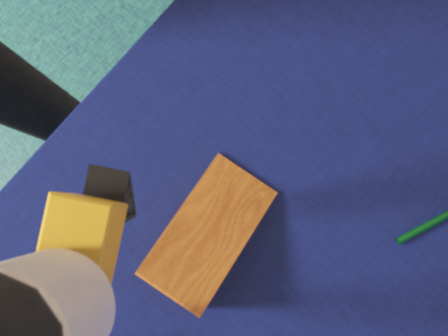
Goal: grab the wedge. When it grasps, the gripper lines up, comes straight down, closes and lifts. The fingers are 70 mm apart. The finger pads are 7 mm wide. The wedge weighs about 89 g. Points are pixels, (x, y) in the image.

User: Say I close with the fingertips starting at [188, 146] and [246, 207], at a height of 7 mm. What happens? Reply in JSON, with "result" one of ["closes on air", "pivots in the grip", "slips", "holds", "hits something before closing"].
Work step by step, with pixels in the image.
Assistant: Way in: a finger hits the wedge at [248, 214].
Answer: {"result": "hits something before closing"}
